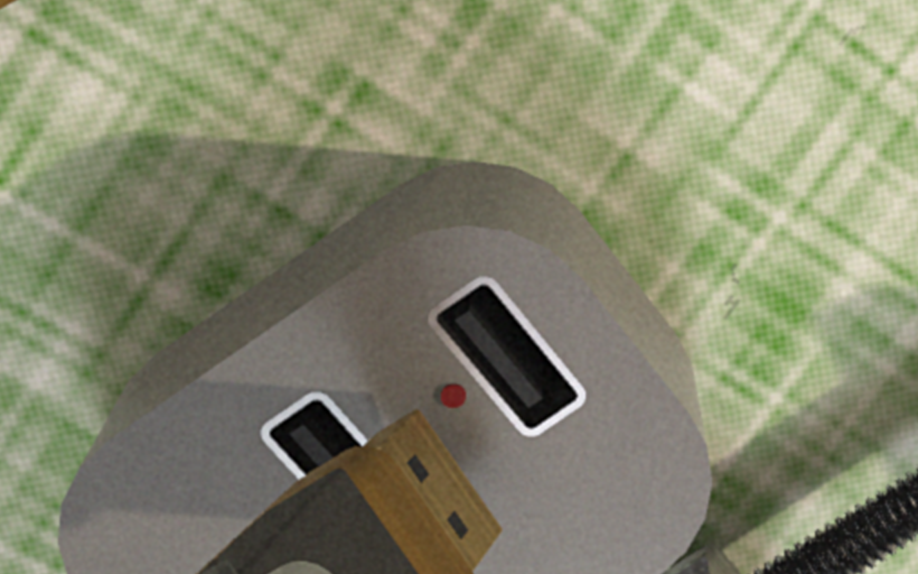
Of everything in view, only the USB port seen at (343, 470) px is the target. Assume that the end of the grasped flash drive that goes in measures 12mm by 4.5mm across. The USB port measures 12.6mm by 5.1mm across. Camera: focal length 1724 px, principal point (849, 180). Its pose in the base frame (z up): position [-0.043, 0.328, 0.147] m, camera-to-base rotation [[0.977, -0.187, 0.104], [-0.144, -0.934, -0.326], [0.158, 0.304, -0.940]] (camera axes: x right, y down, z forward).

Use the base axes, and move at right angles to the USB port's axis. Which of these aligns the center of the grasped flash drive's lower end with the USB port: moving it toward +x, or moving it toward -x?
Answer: -x
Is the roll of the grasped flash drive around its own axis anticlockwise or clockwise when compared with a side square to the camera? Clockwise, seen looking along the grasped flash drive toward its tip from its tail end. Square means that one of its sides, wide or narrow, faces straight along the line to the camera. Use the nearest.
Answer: Clockwise
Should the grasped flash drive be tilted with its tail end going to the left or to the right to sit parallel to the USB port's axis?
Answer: Right
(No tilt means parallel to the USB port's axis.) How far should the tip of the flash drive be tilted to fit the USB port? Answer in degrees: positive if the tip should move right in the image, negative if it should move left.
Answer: -16.0°
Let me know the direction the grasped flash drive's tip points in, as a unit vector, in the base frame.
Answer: [0.24, -0.13, -0.96]
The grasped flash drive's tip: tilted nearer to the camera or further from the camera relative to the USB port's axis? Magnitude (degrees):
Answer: 1.4° further
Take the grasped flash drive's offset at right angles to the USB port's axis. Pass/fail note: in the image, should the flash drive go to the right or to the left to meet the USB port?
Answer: To the left
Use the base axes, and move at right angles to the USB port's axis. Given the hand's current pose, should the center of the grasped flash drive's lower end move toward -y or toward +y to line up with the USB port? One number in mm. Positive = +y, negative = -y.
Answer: 1.1
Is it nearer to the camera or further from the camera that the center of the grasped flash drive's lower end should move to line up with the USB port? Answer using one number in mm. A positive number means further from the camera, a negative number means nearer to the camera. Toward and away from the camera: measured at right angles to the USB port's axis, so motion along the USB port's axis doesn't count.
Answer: 1.9
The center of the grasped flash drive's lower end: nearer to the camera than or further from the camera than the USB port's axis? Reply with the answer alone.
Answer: Nearer
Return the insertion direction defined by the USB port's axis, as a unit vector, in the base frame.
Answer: [0.00, 0.00, -1.00]
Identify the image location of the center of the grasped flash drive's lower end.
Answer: (439, 481)
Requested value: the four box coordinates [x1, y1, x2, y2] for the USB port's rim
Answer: [265, 396, 418, 542]
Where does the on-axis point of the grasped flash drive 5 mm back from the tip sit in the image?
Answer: (417, 507)
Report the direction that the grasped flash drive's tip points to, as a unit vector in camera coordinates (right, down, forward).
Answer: [0.11, -0.22, 0.97]
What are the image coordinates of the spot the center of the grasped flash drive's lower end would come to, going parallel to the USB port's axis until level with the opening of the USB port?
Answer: (442, 463)
